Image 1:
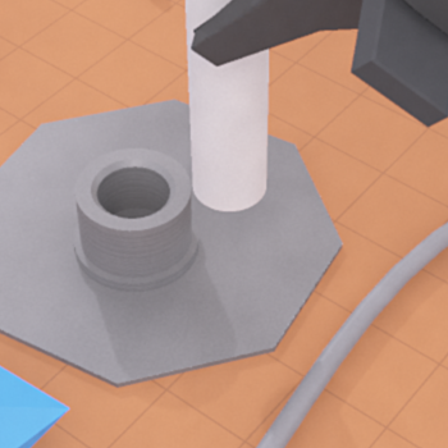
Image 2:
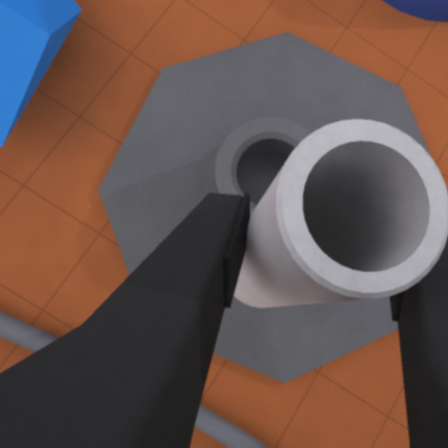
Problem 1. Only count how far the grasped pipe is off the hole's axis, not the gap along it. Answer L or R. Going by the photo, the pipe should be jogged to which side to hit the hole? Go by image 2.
R
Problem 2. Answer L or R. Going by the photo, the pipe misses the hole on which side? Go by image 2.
L
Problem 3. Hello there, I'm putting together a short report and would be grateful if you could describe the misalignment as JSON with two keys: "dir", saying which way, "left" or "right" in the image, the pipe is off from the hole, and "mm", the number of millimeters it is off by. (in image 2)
{"dir": "left", "mm": 3.4}
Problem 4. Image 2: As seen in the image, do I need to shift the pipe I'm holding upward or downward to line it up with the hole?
upward
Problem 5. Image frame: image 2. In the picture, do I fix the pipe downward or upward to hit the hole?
Fix it upward in the picture.
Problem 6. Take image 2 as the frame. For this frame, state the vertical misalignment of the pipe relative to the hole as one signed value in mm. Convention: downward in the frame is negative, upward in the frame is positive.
-27.3 mm
